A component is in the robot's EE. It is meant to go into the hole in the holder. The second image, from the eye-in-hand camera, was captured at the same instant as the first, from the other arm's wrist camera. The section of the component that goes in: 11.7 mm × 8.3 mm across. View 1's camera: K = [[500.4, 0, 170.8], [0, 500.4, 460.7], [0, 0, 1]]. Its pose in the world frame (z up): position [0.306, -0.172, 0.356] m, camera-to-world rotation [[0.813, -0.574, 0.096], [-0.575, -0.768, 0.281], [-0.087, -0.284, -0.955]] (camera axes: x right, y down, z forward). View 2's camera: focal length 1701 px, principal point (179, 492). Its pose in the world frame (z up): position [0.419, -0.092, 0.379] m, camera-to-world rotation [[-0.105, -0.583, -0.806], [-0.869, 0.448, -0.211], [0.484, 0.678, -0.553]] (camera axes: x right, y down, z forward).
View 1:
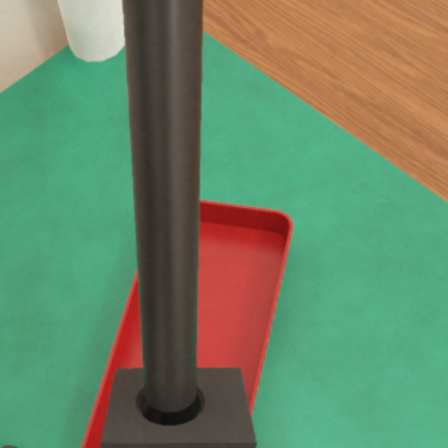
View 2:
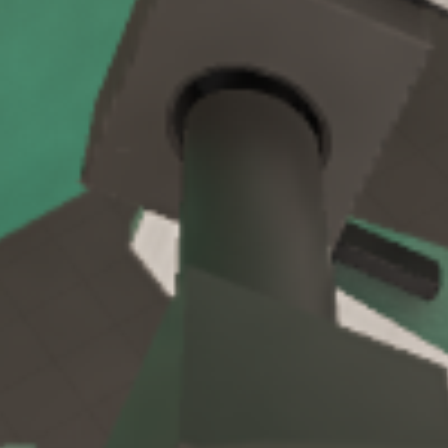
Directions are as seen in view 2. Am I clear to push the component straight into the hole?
Yes. It's lined up and straight, so push it straight in.
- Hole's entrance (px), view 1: (170, 400)
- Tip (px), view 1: (170, 396)
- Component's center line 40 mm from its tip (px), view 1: (164, 85)
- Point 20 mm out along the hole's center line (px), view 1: (168, 275)
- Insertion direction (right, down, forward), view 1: [0.01, 0.79, 0.62]
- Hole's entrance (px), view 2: (248, 133)
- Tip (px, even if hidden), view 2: (251, 137)
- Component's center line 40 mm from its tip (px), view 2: (258, 355)
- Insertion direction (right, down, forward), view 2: [0.02, -0.53, 0.85]
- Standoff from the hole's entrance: 0.9 mm
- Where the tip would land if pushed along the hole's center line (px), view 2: (251, 133)
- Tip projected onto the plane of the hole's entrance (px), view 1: (170, 401)

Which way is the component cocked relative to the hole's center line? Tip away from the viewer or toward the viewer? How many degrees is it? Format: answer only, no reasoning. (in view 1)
Away, 0.1°
